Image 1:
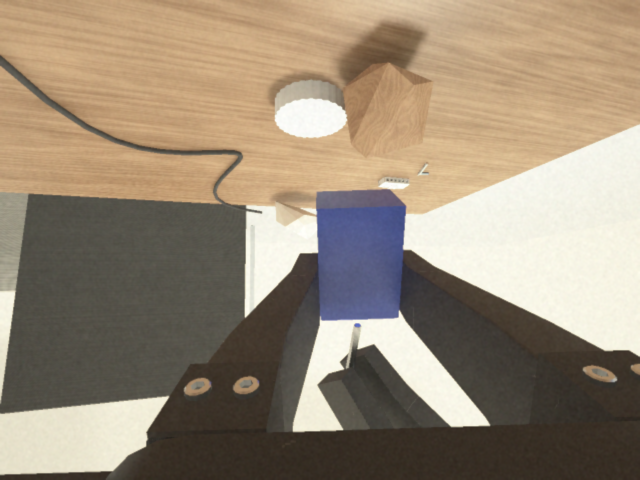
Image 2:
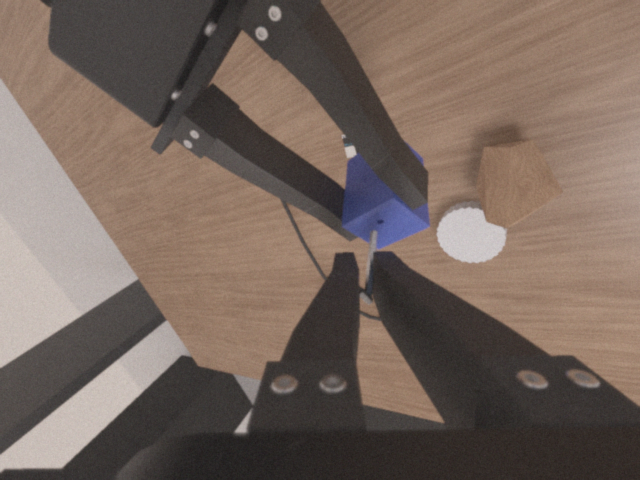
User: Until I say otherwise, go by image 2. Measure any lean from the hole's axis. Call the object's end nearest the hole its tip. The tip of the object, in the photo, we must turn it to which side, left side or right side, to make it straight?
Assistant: left
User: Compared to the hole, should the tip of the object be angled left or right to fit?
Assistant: Left.
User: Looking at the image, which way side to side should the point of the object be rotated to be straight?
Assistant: Left
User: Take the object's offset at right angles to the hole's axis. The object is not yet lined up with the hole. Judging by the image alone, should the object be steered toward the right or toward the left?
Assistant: Toward the right
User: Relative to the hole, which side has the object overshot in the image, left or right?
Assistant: Left
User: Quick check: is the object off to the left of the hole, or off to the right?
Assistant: It's off to the left.
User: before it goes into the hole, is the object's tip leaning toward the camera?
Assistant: yes
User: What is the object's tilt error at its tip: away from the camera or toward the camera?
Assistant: The tip is off by 7° toward the camera.
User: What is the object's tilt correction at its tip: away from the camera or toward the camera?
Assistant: The tip needs 7° away from the camera.
